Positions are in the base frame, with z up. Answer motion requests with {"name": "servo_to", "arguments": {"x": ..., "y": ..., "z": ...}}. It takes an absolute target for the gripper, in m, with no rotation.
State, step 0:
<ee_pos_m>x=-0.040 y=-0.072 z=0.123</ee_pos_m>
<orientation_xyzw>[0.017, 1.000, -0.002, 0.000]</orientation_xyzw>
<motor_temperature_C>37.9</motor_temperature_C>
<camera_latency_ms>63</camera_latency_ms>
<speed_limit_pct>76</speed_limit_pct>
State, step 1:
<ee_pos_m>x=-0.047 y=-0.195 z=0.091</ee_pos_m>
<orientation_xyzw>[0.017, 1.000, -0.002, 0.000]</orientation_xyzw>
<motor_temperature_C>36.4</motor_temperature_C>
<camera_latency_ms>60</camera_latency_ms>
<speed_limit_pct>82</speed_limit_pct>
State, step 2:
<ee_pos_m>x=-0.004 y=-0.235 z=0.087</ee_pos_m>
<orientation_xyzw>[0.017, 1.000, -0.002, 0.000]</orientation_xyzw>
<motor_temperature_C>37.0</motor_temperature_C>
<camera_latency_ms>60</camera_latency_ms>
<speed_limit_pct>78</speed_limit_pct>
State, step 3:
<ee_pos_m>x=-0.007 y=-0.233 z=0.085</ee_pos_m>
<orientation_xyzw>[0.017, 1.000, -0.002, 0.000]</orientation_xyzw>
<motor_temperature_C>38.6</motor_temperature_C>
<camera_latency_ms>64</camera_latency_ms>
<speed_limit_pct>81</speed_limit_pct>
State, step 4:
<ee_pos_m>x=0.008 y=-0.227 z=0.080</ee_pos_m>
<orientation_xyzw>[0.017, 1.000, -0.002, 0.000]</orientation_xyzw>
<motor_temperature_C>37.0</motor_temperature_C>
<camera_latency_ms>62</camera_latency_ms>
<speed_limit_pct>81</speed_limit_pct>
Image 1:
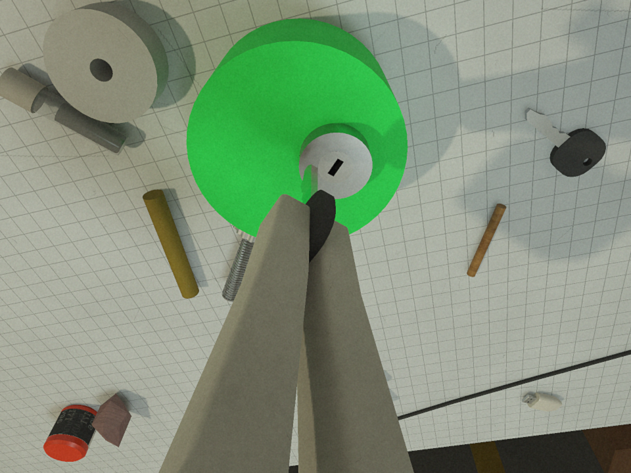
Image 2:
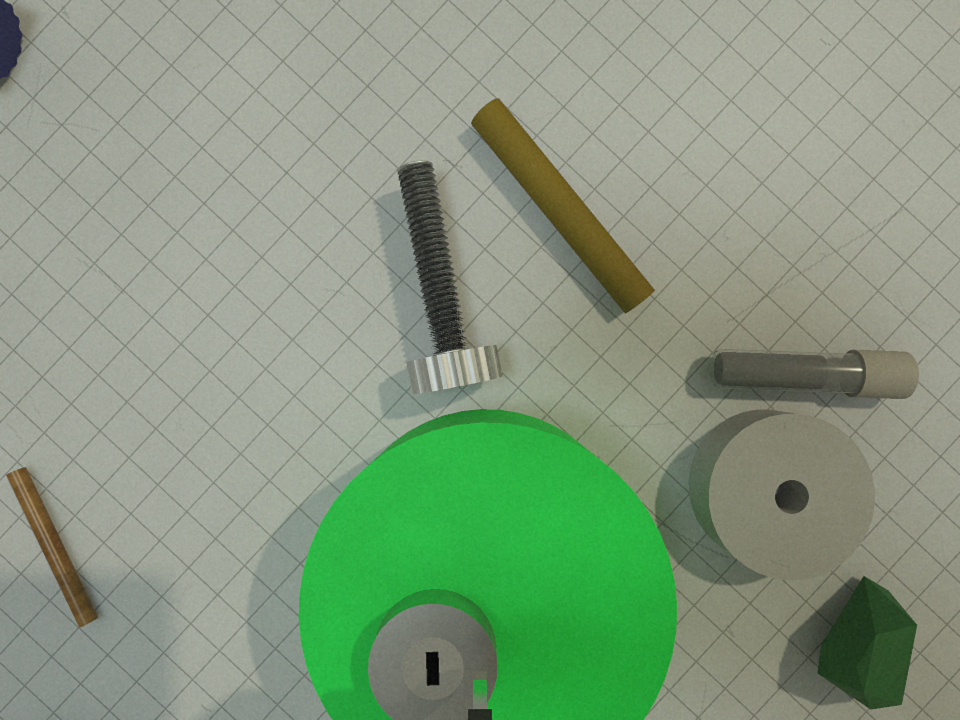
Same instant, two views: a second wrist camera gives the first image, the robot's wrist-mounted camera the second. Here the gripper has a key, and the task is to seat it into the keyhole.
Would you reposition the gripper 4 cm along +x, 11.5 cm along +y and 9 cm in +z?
{"name": "servo_to", "arguments": {"x": 0.048, "y": -0.112, "z": 0.170}}
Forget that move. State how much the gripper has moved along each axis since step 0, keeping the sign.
x=0.048 y=-0.155 z=-0.043
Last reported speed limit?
81%
